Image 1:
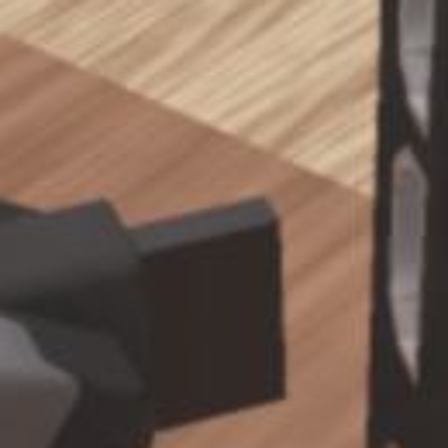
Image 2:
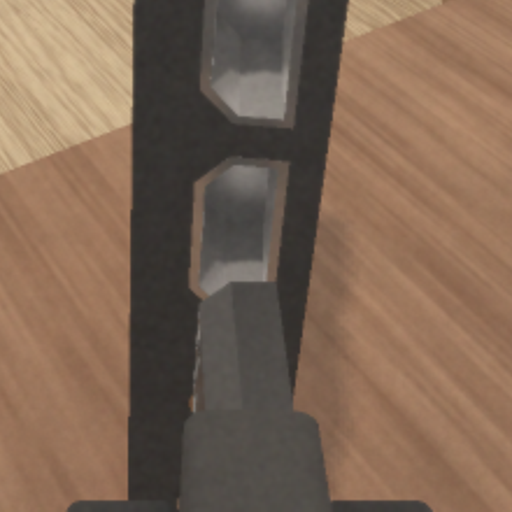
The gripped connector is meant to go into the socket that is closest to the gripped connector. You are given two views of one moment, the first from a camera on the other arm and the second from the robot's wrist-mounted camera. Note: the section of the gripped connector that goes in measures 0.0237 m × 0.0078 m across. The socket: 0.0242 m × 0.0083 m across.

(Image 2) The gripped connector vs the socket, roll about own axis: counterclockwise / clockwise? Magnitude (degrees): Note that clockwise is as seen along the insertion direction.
0 degrees
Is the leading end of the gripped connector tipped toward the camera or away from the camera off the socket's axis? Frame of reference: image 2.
Toward
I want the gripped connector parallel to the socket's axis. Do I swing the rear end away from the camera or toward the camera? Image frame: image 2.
Toward
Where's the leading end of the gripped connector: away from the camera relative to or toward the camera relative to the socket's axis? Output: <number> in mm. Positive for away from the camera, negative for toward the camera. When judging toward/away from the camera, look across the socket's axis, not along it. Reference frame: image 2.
+1.9
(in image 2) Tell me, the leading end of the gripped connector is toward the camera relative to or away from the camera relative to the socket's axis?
Away
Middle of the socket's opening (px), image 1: (406, 255)
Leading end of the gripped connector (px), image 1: (271, 290)
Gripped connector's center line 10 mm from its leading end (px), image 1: (180, 312)
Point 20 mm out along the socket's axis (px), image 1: (220, 282)
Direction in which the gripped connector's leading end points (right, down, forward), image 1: [0.93, -0.23, 0.29]
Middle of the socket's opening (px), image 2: (235, 241)
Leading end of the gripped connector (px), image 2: (231, 352)
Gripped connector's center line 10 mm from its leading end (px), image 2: (238, 437)
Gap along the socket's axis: 14.5 mm
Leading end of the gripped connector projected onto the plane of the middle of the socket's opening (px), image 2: (235, 252)
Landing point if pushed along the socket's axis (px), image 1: (406, 270)
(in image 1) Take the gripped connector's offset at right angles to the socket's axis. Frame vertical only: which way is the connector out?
Toward the bottom
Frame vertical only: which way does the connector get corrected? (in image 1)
Toward the top
